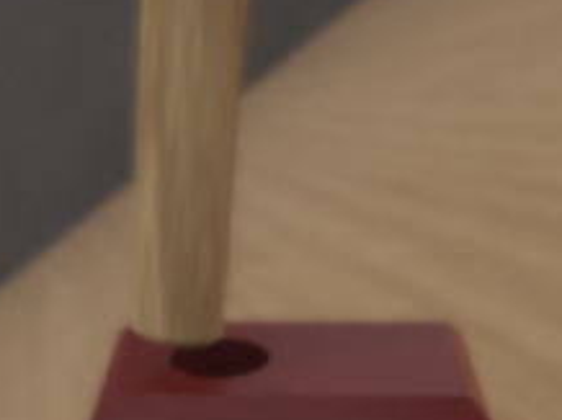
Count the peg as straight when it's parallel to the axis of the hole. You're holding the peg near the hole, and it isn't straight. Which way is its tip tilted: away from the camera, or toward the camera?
toward
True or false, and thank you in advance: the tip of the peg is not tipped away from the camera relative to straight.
True
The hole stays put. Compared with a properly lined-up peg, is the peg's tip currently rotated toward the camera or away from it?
The tip is rotated 8.2° toward the camera.
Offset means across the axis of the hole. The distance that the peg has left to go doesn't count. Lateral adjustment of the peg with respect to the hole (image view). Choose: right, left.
Right
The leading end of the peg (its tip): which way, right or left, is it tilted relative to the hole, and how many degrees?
Left, 6.3°
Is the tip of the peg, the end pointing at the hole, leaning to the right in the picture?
No
